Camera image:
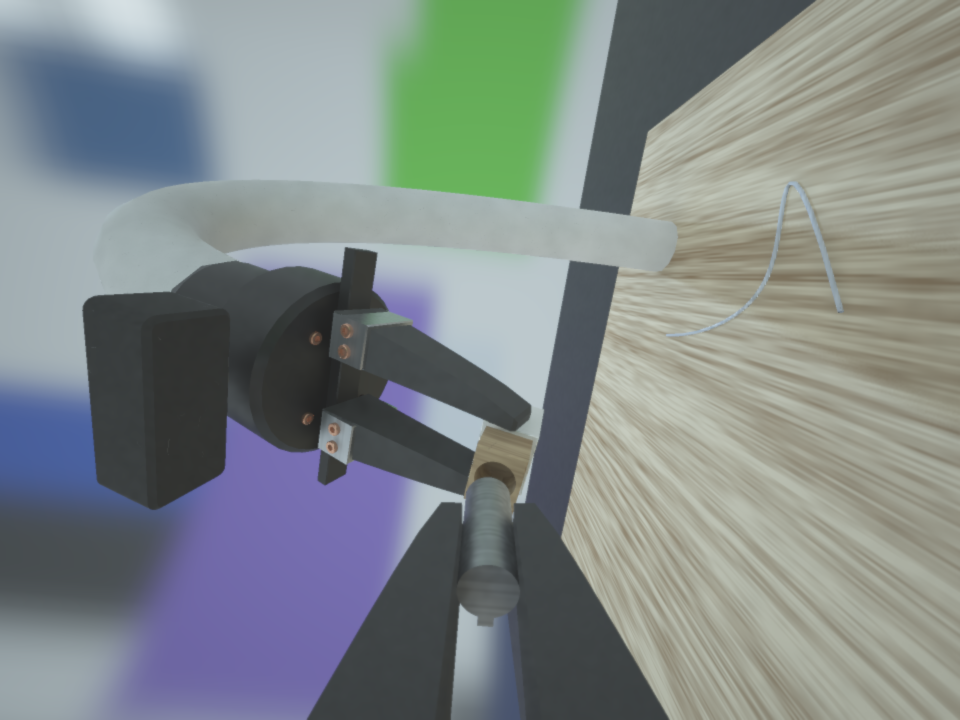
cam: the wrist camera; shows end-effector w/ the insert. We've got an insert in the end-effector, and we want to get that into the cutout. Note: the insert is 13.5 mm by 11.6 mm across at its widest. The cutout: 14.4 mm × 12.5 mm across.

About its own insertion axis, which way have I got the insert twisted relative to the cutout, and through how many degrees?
Counterclockwise, through 10 degrees.
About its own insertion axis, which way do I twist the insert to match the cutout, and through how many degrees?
Clockwise, through 10 degrees.
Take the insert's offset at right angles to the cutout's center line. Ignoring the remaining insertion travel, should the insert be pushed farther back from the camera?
Yes.
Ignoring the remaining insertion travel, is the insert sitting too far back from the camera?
No.
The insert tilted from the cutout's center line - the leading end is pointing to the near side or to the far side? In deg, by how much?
Far side, 5°
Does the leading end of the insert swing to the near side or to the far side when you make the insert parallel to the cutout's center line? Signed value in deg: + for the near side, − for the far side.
5
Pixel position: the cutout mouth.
[494, 481]
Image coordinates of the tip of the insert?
[487, 497]
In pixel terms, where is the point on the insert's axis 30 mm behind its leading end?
[488, 588]
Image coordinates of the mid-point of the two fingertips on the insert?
[487, 531]
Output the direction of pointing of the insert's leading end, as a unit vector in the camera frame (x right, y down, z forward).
[0.04, -0.22, 0.98]
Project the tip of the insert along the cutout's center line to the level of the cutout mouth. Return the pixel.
[496, 473]
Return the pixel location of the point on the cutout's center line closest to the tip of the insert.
[486, 505]
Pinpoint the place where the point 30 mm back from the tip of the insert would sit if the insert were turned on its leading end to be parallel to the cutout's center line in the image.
[455, 589]
